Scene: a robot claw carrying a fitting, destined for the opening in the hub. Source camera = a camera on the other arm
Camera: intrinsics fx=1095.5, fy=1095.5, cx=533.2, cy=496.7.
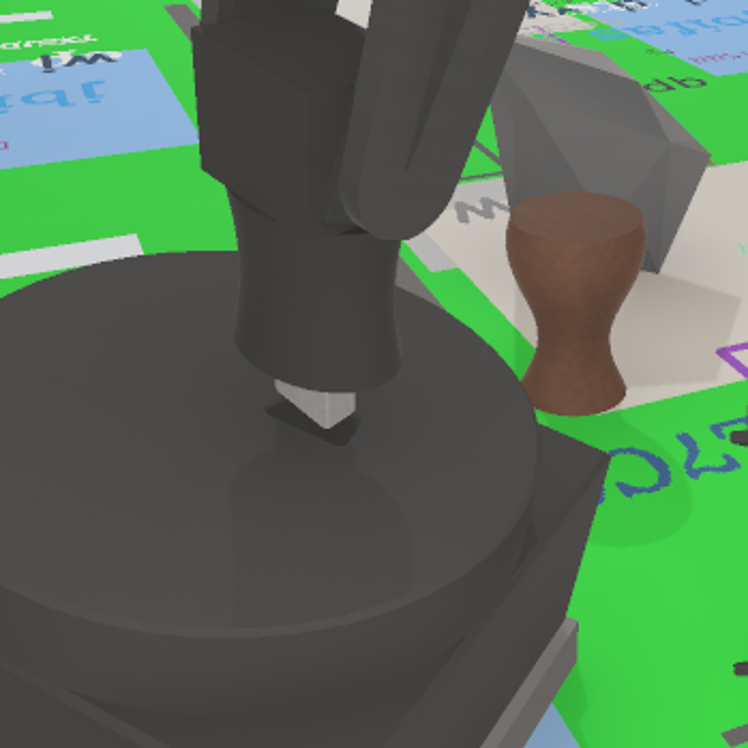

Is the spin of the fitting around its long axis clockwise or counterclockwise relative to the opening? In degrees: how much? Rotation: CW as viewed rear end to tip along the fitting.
clockwise, 20 deg

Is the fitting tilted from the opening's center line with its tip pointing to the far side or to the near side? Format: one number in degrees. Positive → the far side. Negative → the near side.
-1

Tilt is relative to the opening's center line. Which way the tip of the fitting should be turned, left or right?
It should be turned to the left.

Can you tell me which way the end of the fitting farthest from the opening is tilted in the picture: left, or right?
Left

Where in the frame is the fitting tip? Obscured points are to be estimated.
[317, 402]

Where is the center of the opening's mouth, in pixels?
[316, 416]

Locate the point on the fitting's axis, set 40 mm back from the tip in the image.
[316, 109]

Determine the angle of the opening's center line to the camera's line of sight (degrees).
53 deg

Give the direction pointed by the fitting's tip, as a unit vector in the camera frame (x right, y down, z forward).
[-0.12, 0.76, 0.63]

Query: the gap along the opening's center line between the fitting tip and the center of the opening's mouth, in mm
2.3 mm

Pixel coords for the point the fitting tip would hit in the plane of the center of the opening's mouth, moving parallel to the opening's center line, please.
[316, 415]

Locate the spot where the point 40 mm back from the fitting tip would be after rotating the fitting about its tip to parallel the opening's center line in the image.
[335, 114]

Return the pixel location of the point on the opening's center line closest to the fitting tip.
[317, 402]

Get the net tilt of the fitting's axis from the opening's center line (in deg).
3 deg
